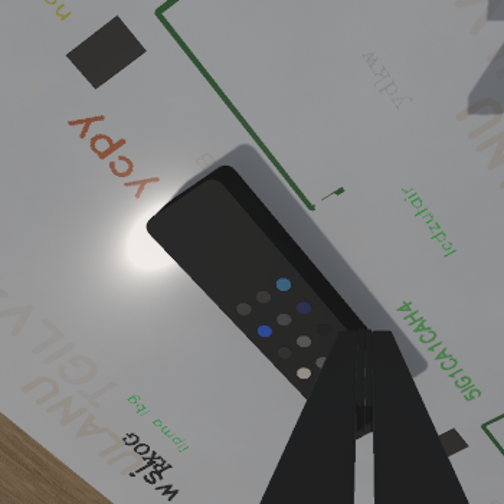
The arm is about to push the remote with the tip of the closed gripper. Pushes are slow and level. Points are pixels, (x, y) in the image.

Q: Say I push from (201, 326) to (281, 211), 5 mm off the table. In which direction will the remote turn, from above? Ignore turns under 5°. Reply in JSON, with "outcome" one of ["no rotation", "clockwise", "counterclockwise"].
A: {"outcome": "clockwise"}
